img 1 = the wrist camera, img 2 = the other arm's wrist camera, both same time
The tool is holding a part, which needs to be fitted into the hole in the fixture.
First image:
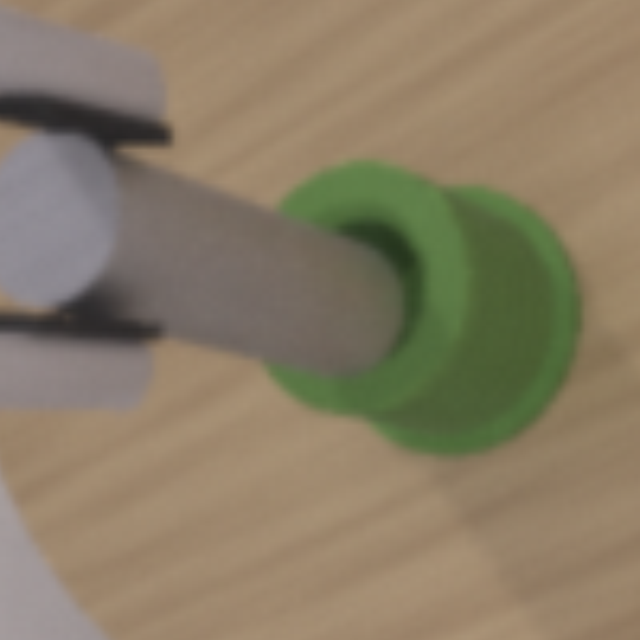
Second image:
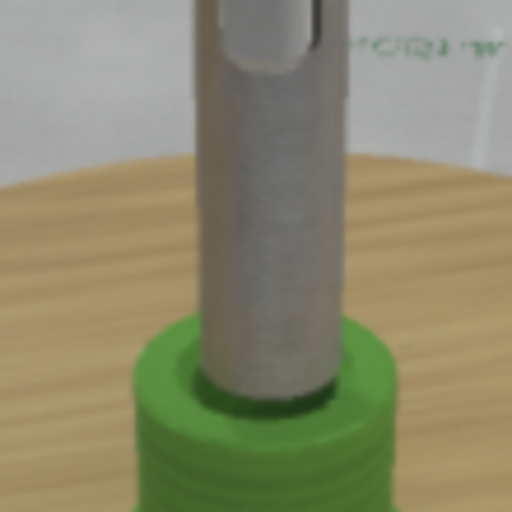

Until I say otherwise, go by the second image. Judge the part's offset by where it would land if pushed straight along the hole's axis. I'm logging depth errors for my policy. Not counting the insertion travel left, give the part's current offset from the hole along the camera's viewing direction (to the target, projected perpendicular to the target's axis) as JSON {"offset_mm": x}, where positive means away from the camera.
{"offset_mm": -3}
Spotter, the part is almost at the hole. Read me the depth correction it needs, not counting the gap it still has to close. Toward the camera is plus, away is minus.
-3 mm
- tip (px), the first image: [343, 310]
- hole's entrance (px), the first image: [351, 287]
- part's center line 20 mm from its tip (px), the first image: [218, 271]
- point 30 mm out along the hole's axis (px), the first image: [157, 221]
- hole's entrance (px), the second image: [264, 369]
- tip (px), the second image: [270, 358]
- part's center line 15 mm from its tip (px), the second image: [270, 208]
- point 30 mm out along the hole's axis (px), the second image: [264, 61]
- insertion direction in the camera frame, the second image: [0.07, 0.80, 0.59]
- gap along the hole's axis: 0.3 cm
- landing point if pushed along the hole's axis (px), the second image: [270, 386]
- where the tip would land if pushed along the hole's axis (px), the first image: [359, 315]
